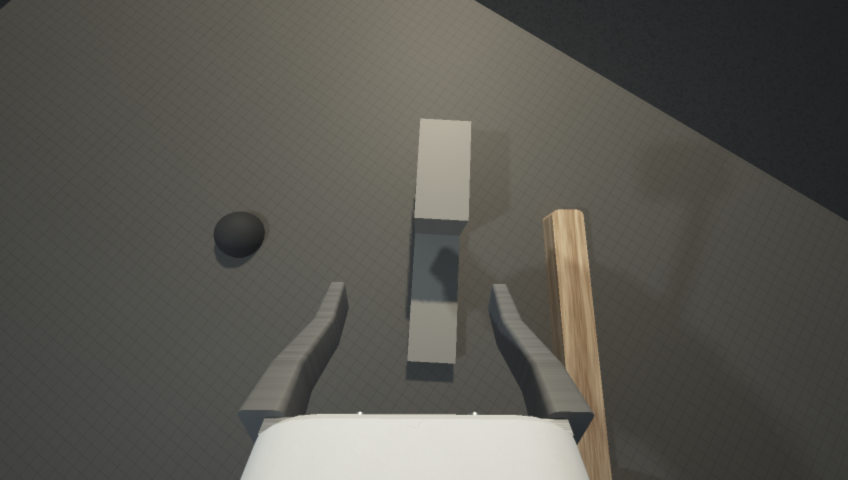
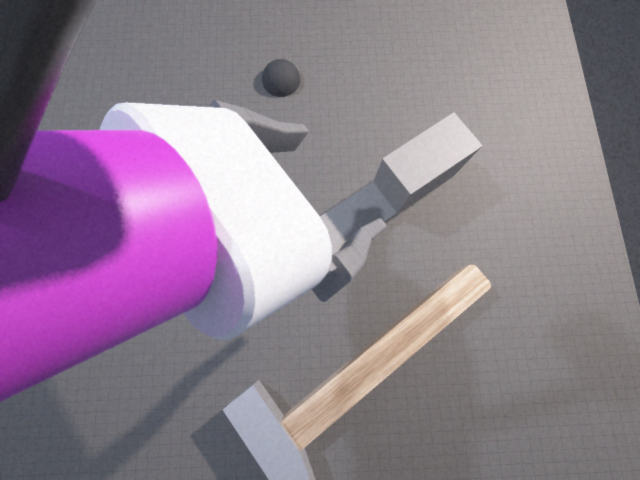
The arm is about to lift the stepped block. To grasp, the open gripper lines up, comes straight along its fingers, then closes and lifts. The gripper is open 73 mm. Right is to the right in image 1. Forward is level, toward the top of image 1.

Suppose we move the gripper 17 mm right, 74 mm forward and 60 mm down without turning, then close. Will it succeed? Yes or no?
Yes

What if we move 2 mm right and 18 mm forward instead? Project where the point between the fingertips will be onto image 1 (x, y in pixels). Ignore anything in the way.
(423, 262)

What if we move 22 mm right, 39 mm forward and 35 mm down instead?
(452, 237)

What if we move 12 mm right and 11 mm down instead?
(440, 297)

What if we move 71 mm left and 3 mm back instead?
(279, 303)
